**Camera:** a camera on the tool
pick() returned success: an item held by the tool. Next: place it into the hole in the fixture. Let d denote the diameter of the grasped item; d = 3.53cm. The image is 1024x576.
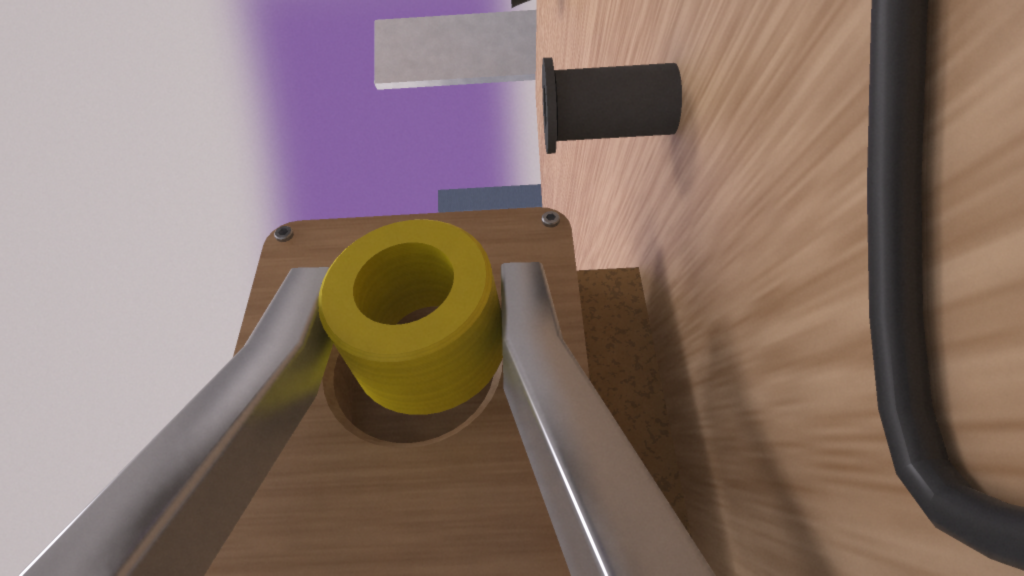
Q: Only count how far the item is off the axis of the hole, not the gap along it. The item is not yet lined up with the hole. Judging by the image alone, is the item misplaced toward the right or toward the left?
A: Toward the right
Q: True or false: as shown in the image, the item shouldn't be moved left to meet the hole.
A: False
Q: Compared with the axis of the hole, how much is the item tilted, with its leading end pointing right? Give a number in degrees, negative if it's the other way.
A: 3.8
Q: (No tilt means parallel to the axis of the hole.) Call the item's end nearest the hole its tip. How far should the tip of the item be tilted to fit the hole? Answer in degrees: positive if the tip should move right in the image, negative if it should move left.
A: -3.8°
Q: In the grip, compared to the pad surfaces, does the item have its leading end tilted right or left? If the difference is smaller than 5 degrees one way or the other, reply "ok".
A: right
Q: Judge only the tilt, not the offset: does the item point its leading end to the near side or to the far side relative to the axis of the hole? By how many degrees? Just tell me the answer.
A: near side, 1.4 degrees
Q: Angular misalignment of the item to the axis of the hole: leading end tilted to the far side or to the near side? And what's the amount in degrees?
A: near side, 1.4 degrees
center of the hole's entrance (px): (412, 362)
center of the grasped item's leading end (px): (429, 343)
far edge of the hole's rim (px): (394, 300)
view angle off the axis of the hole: 32.0 degrees
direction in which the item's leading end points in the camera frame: [0.12, 0.60, 0.79]
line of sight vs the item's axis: 34.6 degrees
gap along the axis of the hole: 8.2 mm
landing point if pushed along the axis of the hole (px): (434, 361)
